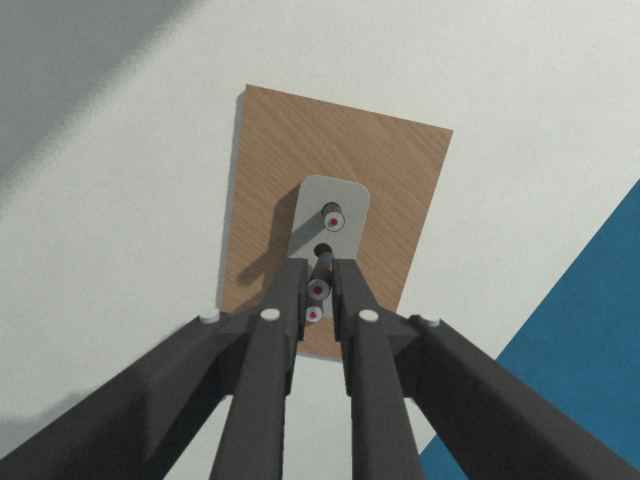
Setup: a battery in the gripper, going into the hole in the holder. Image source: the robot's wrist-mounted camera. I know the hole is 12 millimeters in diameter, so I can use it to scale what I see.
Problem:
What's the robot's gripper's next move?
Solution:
Swing the battery's rear end 6° right and 3° to the far side, pivoting on its leading end. Move the battery 2.3 mm left and 2.1 mm to the near side. Then slide it straight in.
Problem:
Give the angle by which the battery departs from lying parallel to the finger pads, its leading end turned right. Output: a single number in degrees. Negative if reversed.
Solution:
+6
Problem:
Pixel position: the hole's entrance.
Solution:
(322, 252)
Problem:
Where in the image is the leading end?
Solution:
(327, 260)
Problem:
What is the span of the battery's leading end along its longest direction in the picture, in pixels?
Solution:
17
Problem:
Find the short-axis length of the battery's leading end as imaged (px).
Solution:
16
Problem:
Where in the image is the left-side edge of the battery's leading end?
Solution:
(318, 260)
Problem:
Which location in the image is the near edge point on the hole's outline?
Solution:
(322, 243)
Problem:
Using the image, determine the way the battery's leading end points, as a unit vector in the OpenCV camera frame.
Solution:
[0.11, -0.21, 0.97]
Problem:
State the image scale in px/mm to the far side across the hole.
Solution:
1.5
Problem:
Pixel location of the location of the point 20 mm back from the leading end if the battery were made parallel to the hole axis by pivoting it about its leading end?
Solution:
(328, 273)
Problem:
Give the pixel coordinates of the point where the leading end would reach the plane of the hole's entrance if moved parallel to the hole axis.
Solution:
(326, 255)
